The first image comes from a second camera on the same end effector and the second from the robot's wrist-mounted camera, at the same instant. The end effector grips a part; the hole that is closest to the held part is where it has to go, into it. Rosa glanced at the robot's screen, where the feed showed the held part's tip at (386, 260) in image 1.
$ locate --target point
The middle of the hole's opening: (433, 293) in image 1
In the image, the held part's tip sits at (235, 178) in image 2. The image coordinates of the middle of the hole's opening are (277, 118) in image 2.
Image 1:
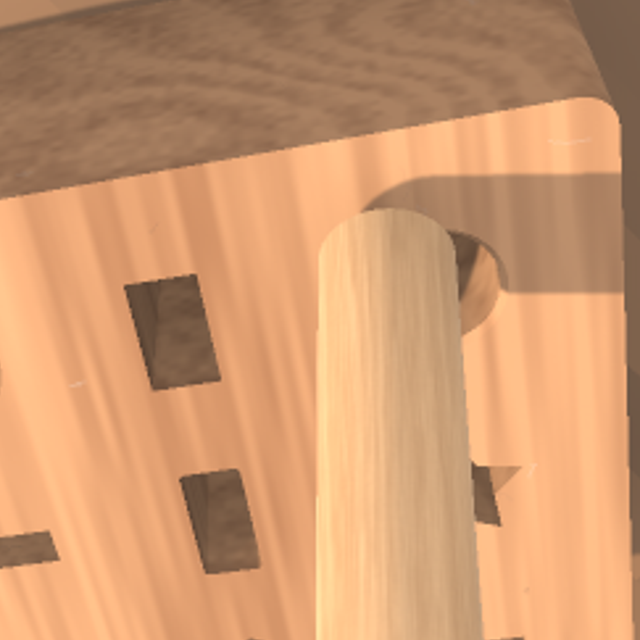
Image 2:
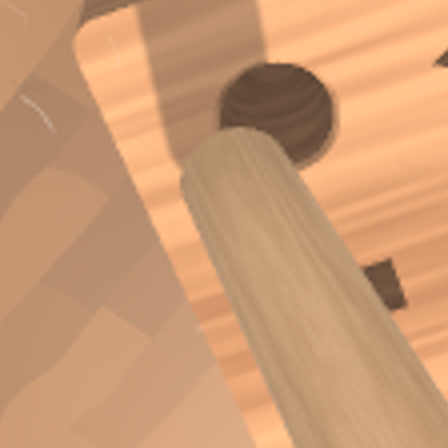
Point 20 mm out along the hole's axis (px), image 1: (450, 387)
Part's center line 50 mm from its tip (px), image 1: (397, 601)
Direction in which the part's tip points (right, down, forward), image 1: [0.08, -0.78, 0.62]
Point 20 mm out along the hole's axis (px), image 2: (286, 175)
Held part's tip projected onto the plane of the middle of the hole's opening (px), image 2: (235, 167)
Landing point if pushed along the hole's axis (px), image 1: (384, 242)
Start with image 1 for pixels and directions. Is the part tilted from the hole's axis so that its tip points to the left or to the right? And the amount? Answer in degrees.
Right, 5 deg
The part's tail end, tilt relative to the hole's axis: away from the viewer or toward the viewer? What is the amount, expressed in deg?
Away, 11 deg
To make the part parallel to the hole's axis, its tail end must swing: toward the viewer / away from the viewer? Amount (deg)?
Toward, 11 deg
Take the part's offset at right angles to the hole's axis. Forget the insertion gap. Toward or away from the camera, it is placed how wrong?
Too much toward the camera
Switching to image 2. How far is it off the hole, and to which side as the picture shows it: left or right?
7.1 mm to the left
